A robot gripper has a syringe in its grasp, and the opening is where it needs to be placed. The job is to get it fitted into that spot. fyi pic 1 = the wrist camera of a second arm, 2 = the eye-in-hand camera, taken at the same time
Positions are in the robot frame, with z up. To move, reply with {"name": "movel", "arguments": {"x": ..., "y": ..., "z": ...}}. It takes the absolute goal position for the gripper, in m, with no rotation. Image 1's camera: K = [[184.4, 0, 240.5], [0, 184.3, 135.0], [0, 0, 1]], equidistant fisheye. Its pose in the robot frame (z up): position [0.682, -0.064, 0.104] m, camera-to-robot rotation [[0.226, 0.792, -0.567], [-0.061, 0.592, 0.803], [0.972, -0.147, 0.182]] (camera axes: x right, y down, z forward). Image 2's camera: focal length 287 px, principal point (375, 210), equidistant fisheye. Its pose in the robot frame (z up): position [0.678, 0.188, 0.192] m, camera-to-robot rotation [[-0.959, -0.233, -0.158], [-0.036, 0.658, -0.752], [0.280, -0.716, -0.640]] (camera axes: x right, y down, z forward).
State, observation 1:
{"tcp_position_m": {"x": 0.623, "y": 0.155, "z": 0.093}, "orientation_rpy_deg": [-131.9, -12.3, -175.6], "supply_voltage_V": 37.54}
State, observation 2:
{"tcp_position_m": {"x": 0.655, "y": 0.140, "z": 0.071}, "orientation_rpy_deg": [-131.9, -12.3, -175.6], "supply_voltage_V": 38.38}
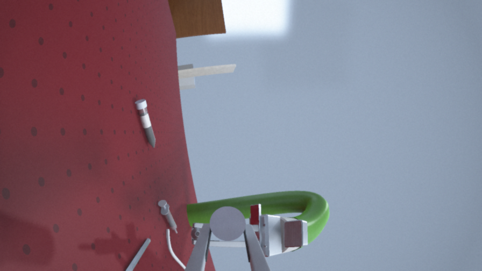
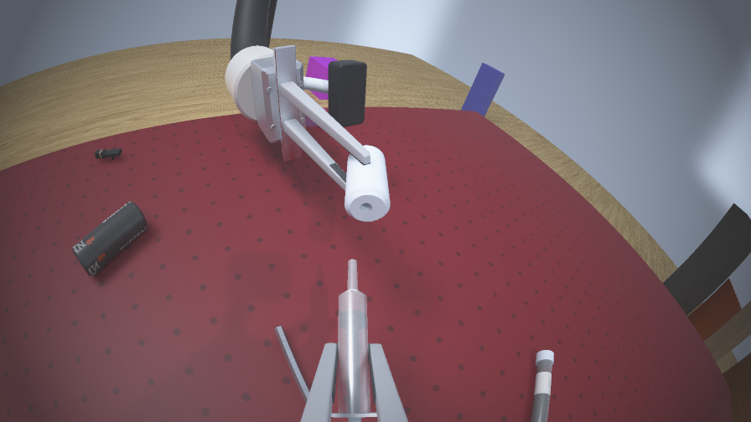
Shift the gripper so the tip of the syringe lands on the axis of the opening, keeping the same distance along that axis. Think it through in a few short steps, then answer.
Now at {"x": 0.655, "y": 0.140, "z": 0.071}
Move by {"x": 0.000, "y": 0.000, "z": 0.027}
x: 0.655 + 0.000 = 0.655
y: 0.140 + 0.000 = 0.140
z: 0.071 + 0.027 = 0.098
=> {"name": "movel", "arguments": {"x": 0.655, "y": 0.140, "z": 0.098}}

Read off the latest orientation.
[-131.9, -12.3, -175.6]

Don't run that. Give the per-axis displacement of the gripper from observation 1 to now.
{"x": 0.032, "y": -0.015, "z": -0.022}
